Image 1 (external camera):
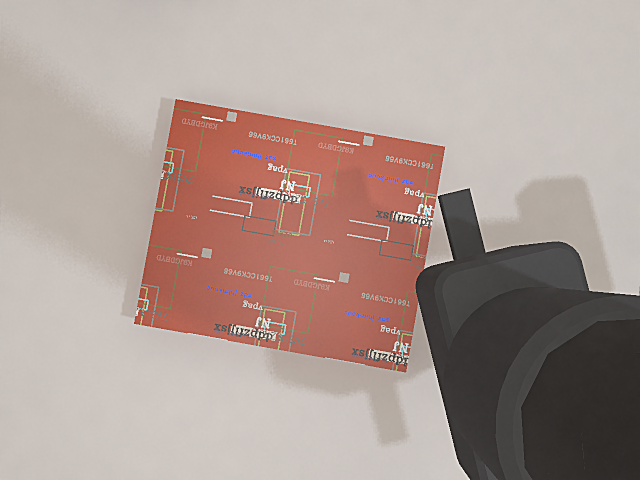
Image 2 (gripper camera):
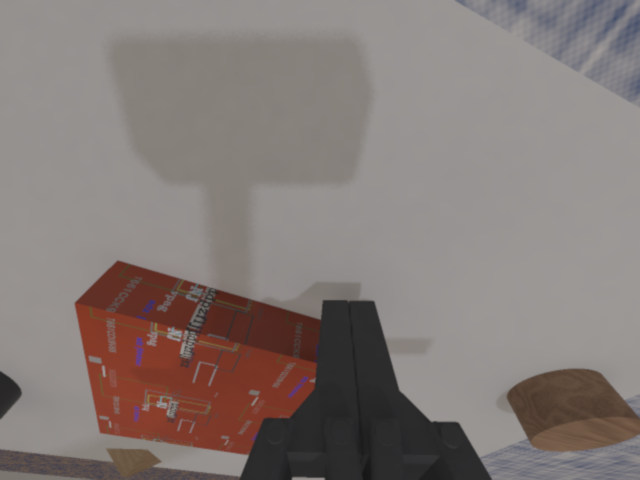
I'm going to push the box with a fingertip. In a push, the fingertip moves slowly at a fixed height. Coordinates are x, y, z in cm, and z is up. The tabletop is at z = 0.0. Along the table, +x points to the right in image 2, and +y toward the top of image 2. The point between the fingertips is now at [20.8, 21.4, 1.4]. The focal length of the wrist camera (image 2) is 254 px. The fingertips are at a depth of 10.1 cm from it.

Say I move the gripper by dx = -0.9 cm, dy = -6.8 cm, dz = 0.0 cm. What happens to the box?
It slides, and turns clockwise by about 30° (seen from above).

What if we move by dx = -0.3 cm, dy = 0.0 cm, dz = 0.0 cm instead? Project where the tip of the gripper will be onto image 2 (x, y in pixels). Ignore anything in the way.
[340, 319]

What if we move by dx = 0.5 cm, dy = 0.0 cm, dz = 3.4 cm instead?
[372, 418]
